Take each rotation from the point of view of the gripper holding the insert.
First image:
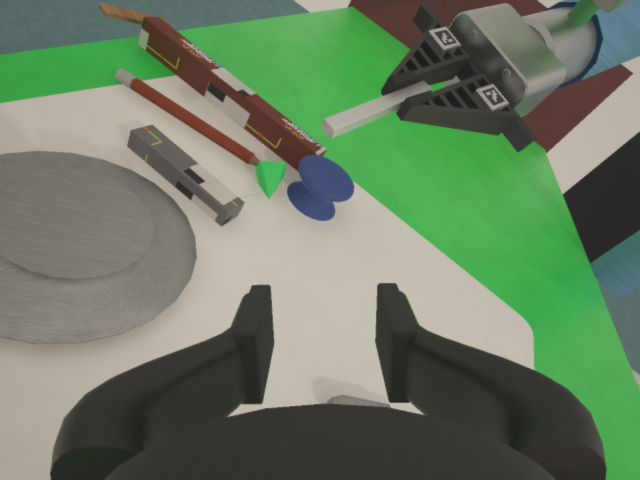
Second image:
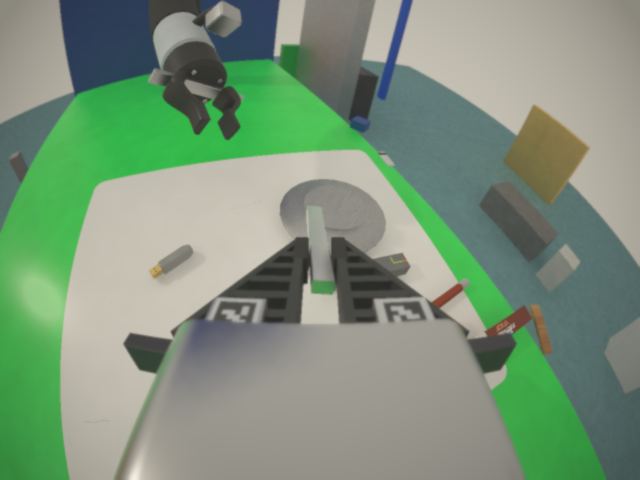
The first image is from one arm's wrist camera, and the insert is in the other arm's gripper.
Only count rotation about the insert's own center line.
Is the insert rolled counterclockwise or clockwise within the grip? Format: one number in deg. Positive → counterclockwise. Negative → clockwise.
-8

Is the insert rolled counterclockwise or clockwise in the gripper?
clockwise
